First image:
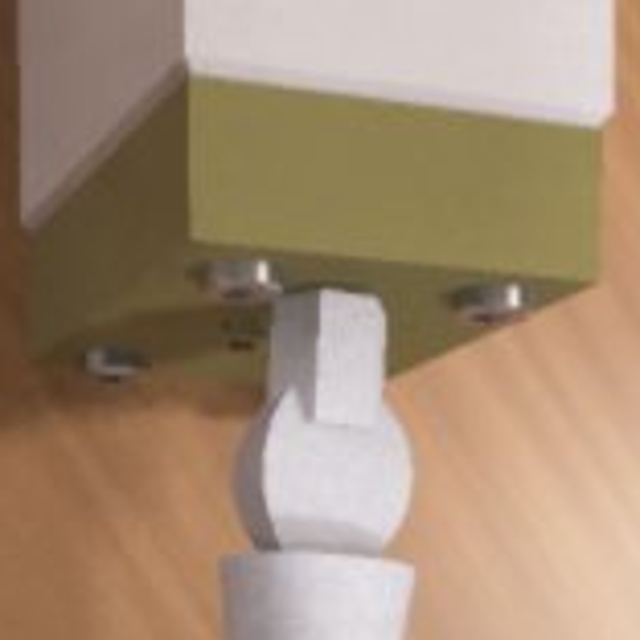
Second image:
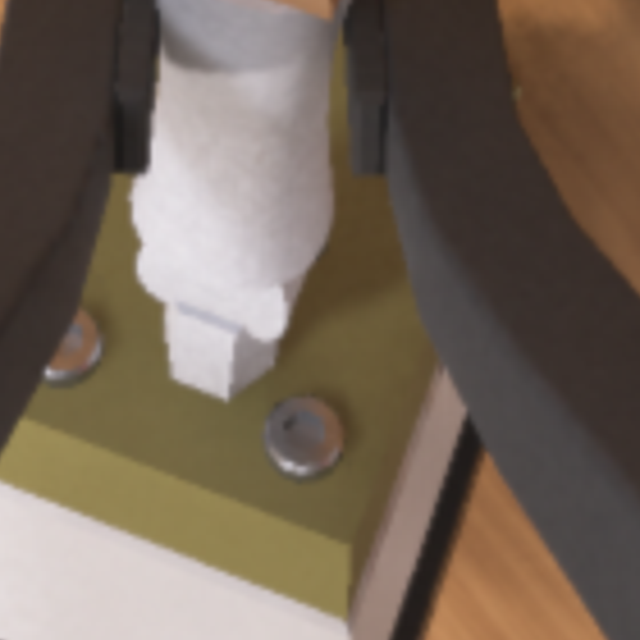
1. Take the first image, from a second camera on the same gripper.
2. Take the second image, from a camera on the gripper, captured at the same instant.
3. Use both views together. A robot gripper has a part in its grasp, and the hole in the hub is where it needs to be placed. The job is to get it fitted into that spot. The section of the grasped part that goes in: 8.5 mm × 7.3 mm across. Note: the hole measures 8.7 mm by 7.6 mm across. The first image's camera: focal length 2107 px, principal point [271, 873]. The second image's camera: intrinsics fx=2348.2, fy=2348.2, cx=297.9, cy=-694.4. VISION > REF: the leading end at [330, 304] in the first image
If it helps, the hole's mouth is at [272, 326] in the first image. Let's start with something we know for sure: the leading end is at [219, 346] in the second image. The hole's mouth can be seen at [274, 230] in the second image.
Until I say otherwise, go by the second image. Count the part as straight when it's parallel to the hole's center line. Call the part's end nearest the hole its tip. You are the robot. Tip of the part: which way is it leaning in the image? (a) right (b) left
b
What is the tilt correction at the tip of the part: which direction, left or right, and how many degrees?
Right, 2.9°
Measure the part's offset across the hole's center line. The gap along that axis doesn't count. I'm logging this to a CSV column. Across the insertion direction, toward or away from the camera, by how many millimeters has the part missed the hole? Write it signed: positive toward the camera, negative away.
9.7
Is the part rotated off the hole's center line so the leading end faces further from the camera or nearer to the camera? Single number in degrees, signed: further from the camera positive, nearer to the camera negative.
1.2
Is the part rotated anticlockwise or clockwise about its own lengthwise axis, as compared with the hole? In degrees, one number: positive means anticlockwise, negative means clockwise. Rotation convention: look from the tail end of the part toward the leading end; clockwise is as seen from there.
0.9
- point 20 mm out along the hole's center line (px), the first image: [272, 595]
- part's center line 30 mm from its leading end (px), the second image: [242, 96]
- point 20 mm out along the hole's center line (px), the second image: [278, 65]
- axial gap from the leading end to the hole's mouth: 0.7 mm
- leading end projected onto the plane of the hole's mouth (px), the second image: [219, 352]
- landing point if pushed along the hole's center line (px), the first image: [330, 293]
